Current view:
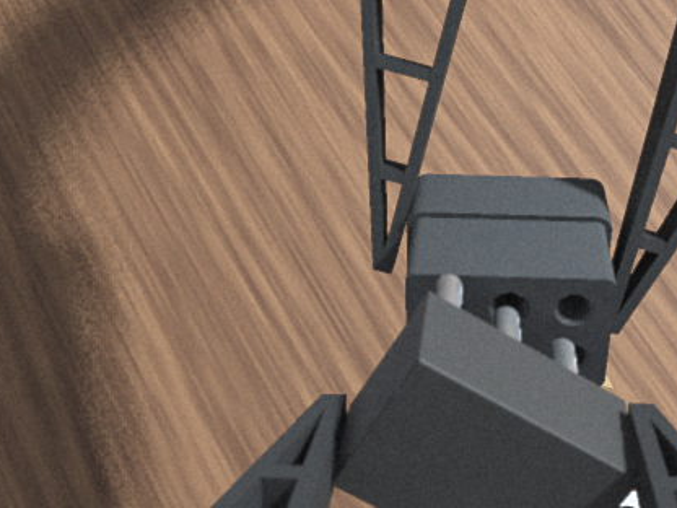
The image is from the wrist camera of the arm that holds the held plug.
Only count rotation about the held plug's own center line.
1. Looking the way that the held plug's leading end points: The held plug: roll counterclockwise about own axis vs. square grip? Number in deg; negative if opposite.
-31

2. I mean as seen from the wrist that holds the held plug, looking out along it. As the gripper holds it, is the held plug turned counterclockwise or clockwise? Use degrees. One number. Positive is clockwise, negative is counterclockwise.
31

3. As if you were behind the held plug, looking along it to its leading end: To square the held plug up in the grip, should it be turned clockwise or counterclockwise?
Counterclockwise

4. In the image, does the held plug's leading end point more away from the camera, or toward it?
Away

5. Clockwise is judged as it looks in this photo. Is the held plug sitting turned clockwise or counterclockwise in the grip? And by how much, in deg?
31 degrees clockwise
